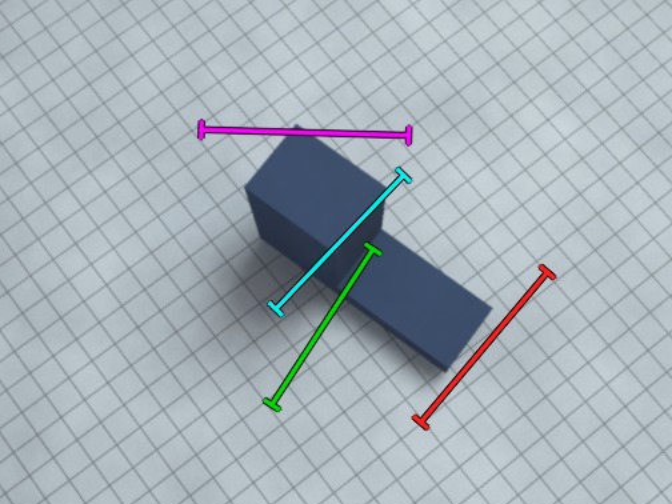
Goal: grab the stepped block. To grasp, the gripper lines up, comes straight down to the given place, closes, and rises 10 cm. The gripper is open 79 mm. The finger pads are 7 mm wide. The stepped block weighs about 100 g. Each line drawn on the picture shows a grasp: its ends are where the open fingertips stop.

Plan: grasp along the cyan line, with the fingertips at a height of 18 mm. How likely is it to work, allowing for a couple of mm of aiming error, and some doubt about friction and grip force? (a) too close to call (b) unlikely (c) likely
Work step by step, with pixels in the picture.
Open fingertips: [275, 309] and [403, 175]
Way in: clear.
The fingers overlap it by 46 mm from their tips.
Width at the pads: 32 mm
Once gripped, the pads press on it about 5° from head-on.
Weight: about 100 g
Center of mass: [339, 234], 1 mm horizontally from the middle of where it's gripped
The pads can hold that.
Answer: c
